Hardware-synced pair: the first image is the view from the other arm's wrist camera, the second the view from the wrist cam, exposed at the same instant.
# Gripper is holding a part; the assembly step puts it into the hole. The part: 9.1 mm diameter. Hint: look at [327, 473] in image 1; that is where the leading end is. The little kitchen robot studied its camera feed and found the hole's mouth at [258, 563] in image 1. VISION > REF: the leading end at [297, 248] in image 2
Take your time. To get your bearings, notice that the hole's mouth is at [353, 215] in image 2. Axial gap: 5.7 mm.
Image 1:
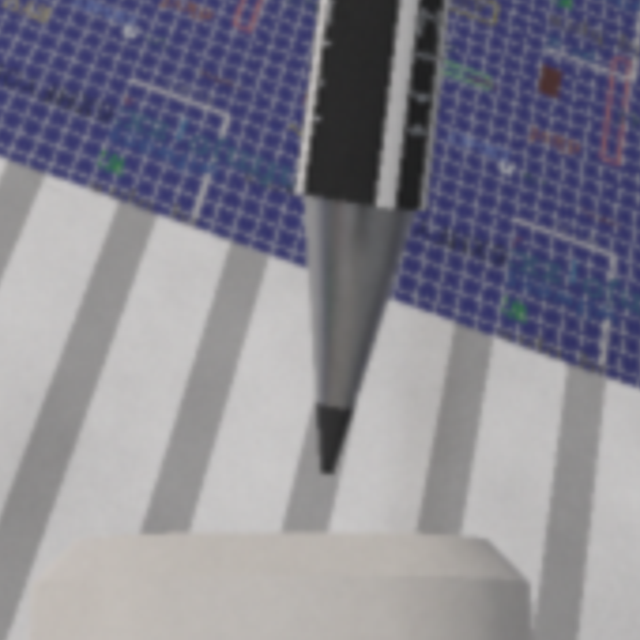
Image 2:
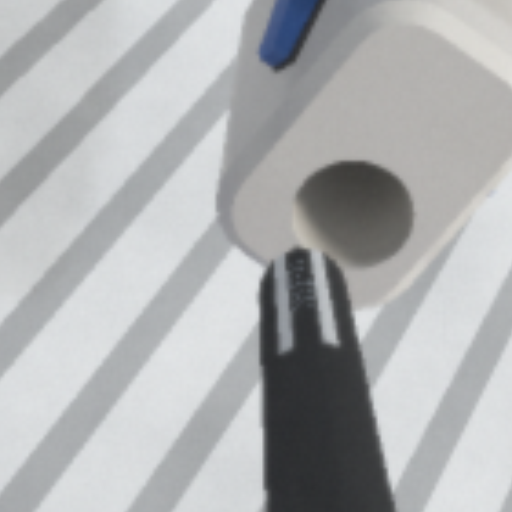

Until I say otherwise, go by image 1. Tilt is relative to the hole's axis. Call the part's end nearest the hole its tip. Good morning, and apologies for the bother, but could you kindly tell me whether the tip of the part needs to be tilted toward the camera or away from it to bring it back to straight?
Toward
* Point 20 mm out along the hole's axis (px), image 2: [352, 318]
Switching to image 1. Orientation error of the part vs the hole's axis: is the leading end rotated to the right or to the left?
Left
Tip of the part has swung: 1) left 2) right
1
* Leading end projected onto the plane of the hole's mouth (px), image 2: [299, 221]
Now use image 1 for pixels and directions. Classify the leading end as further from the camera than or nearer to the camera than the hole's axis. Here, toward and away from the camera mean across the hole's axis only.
Further
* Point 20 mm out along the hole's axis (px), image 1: [259, 241]
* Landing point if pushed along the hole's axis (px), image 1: [328, 567]
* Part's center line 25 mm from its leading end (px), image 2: [305, 314]
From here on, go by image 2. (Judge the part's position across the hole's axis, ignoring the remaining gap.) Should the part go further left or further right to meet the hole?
right
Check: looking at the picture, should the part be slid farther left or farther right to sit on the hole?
Farther right
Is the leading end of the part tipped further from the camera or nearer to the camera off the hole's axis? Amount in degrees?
18 degrees further
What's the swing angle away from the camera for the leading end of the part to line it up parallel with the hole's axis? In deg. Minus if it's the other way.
-18
